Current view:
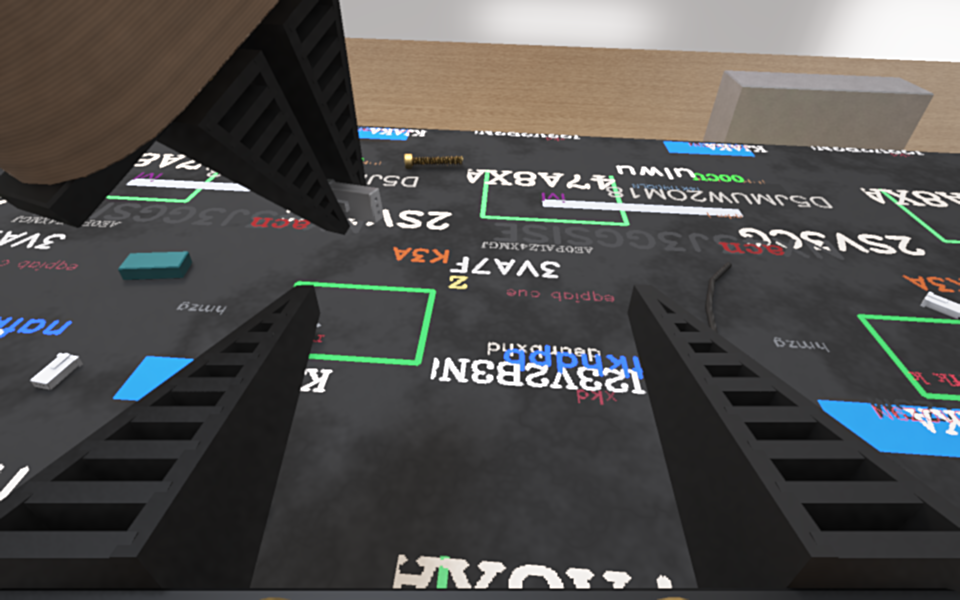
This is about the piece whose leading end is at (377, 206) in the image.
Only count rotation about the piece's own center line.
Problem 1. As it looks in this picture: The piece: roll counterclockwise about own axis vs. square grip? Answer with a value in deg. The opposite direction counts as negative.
-26

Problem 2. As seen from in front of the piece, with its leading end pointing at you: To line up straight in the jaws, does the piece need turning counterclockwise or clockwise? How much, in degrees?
counterclockwise, 26°

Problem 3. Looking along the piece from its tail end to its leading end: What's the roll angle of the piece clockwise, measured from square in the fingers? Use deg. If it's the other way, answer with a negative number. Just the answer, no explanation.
-26

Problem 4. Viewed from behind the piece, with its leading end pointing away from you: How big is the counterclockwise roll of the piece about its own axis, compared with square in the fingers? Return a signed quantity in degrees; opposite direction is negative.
26
